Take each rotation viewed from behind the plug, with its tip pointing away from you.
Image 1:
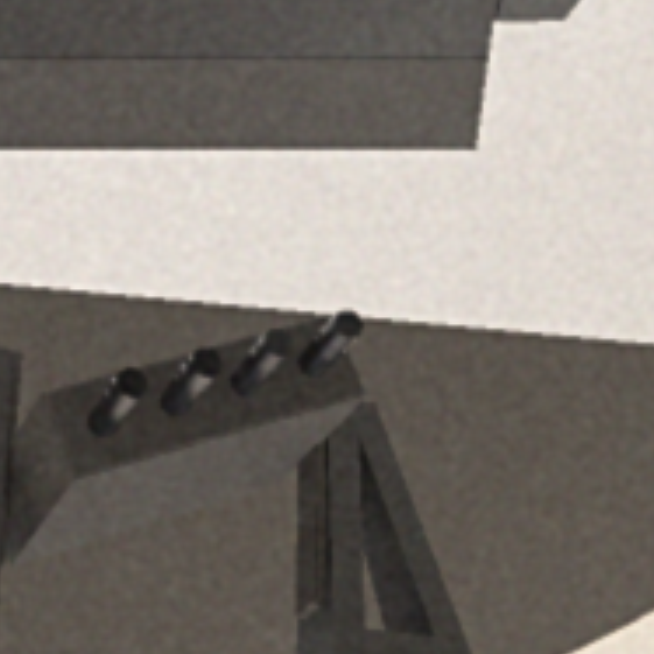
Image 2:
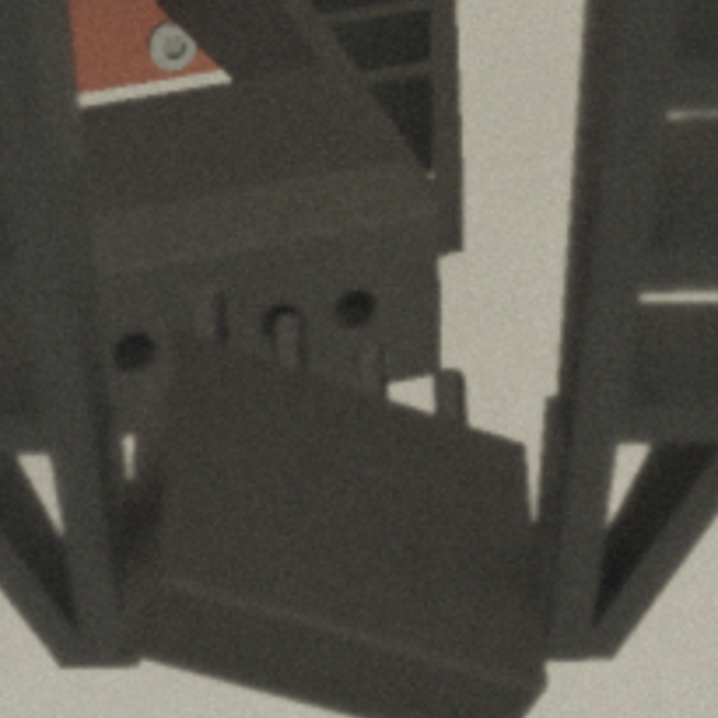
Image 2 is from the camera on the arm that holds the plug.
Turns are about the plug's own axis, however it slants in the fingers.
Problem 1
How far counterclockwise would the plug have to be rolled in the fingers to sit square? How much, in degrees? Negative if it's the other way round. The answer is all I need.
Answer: 24
